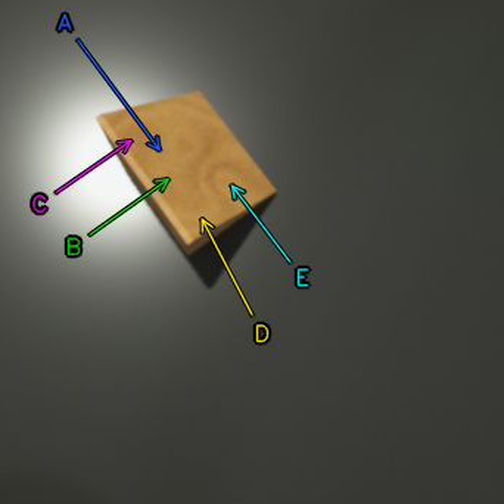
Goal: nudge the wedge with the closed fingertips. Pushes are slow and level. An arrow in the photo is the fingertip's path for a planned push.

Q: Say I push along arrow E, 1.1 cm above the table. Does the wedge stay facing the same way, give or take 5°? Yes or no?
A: No
